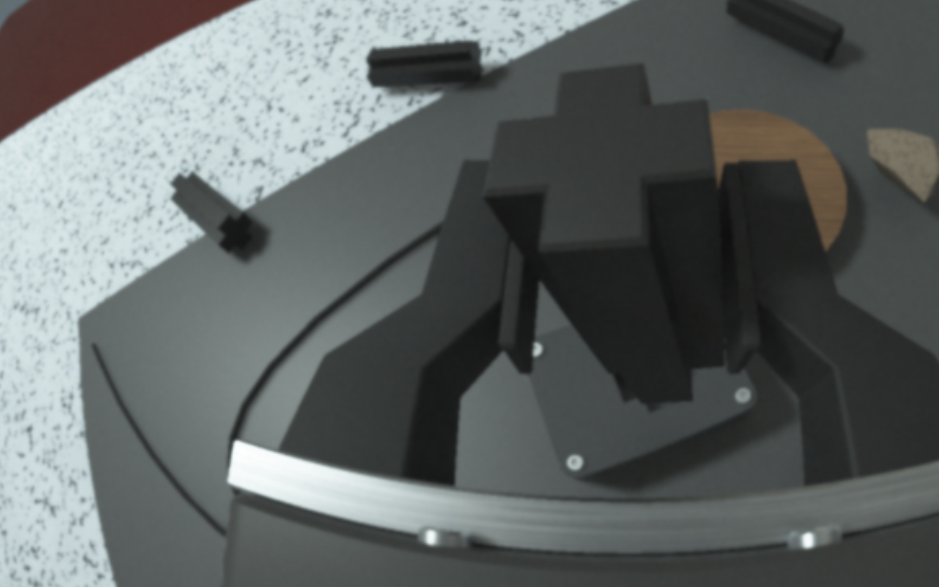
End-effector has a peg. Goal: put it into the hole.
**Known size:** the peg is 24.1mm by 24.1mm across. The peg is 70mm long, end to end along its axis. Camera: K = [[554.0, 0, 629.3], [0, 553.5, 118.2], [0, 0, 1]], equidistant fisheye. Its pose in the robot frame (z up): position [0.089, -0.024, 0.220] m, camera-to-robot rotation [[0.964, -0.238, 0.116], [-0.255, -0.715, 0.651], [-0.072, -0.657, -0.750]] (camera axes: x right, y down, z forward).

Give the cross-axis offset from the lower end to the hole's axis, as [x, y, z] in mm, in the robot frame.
[-0.5, 17.6, 0.0]

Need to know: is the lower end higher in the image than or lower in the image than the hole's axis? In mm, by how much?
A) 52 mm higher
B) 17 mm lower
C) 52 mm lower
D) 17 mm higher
B

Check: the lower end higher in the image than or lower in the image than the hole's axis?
lower

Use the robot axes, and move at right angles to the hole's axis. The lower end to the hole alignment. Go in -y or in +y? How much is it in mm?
18 mm +y

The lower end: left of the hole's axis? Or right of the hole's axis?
right

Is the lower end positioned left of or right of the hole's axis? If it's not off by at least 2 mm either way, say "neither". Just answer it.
right

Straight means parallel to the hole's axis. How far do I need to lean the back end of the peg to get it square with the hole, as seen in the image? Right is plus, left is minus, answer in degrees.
5°

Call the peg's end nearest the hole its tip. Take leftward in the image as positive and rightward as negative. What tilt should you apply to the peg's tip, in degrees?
5°

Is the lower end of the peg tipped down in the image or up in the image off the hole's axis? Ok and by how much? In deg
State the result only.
0°

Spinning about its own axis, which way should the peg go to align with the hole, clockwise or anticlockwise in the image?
It should go anticlockwise.

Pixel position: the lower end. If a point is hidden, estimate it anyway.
(665, 348)

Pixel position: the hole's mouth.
(653, 371)

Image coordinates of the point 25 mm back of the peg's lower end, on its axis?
(650, 305)

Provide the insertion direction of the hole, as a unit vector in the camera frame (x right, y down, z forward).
[0.07, 0.66, 0.75]

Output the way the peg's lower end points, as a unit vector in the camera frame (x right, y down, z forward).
[0.16, 0.65, 0.74]

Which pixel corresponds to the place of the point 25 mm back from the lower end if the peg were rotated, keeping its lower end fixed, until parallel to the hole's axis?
(663, 305)

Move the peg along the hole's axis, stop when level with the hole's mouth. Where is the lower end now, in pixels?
(669, 416)
